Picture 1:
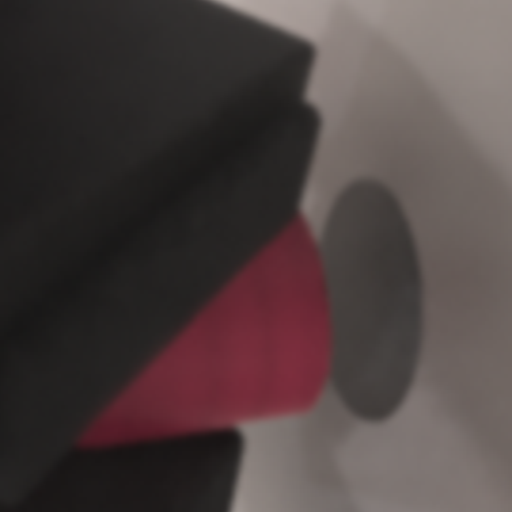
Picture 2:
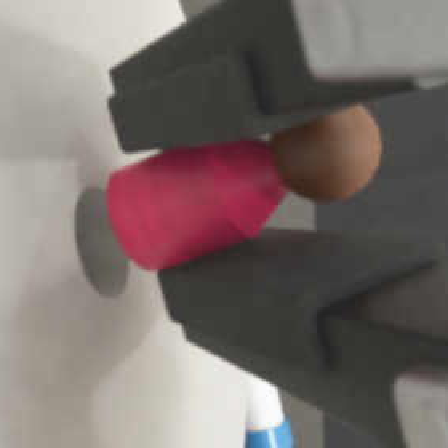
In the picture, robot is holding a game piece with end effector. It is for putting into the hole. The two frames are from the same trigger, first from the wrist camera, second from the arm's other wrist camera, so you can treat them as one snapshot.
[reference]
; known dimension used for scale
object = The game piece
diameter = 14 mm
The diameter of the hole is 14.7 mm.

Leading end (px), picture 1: x=289, y=296
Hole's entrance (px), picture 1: x=365, y=300
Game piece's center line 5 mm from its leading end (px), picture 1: x=212, y=306
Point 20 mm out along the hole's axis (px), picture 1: x=46, y=296
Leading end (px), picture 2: x=134, y=221
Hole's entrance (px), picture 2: x=103, y=242
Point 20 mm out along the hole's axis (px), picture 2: x=253, y=210
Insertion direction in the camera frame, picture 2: [-0.90, 0.21, 0.38]
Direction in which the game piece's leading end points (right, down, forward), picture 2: [-0.85, 0.34, 0.40]
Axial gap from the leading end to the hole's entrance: 4 mm
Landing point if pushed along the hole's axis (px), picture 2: x=107, y=227
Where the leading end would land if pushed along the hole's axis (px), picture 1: x=344, y=296

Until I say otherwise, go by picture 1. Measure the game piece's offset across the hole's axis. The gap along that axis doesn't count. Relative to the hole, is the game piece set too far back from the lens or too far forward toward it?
Too far back from the lens, 3 mm.

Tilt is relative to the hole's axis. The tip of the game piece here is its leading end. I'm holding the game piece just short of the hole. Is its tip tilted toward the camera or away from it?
Toward the camera.

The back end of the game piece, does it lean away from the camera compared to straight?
Yes
